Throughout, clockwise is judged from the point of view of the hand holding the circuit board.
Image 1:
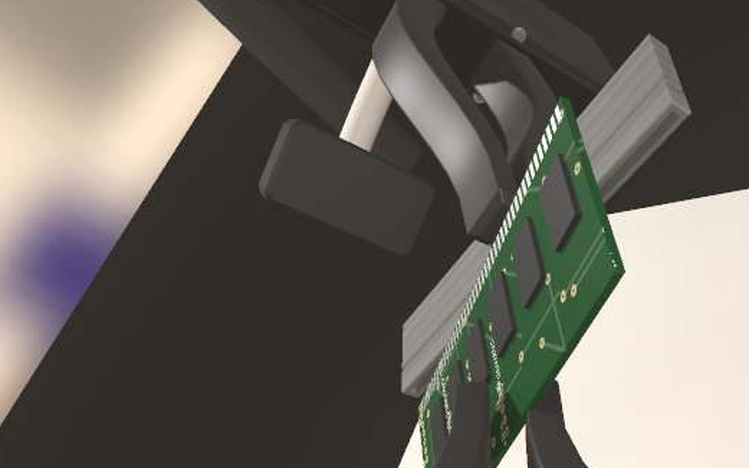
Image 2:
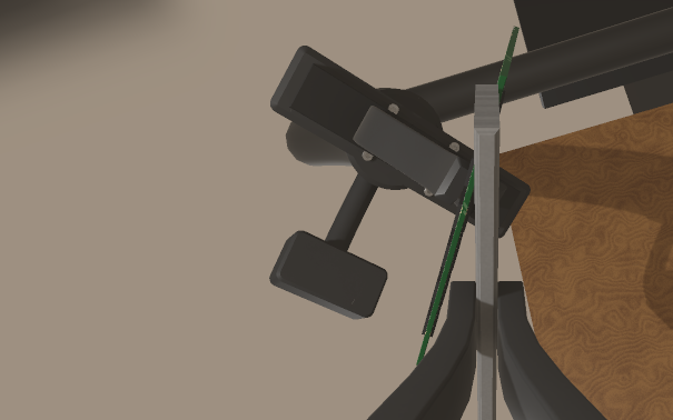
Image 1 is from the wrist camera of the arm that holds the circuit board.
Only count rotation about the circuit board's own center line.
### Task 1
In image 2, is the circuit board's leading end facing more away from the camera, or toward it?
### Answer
toward
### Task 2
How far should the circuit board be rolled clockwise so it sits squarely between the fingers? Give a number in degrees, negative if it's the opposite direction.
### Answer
-21
